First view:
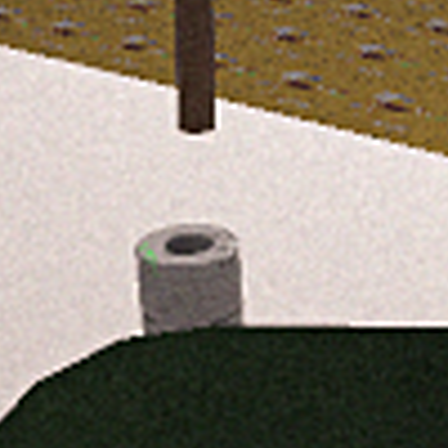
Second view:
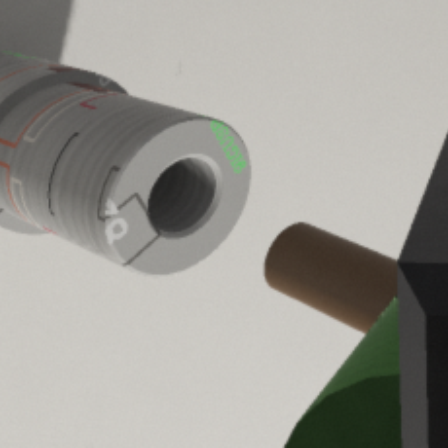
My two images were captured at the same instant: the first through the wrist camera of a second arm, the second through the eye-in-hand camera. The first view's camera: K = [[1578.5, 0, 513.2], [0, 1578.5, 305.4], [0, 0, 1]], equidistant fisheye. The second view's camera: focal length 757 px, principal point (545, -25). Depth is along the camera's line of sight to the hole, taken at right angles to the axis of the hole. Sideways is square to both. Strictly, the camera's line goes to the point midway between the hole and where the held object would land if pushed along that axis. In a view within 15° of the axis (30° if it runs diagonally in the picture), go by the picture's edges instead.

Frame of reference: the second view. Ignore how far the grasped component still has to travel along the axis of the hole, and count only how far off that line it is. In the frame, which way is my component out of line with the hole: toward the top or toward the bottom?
bottom

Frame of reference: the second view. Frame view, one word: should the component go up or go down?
up

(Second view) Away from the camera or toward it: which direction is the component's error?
Toward the camera.

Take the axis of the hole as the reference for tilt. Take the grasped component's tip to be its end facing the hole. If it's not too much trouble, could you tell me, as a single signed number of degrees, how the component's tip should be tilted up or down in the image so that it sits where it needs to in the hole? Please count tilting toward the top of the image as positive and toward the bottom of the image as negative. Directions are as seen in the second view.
-2°

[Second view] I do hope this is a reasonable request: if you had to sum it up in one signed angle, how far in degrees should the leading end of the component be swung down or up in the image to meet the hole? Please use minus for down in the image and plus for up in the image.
-2°

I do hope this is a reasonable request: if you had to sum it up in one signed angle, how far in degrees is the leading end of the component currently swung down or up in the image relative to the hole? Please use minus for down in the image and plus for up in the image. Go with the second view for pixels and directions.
+2°
